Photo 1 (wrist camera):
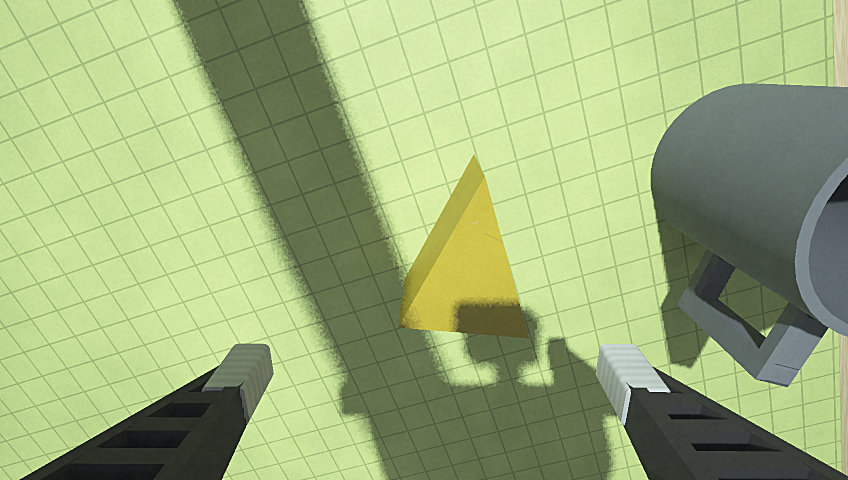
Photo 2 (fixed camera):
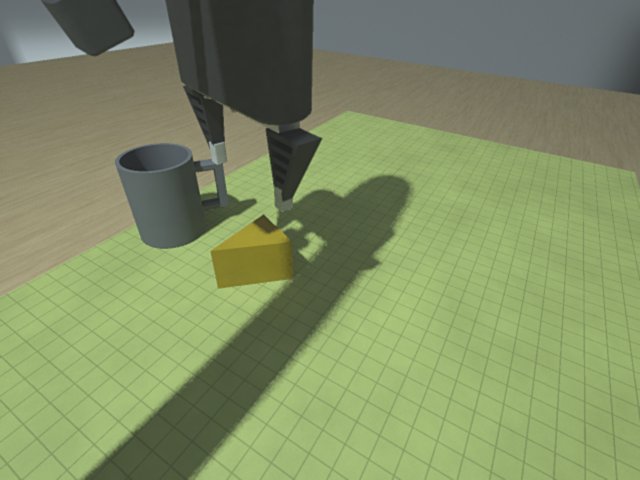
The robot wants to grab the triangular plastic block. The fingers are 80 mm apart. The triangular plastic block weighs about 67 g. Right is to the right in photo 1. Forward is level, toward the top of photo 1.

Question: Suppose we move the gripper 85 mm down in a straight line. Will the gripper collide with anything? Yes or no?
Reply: No
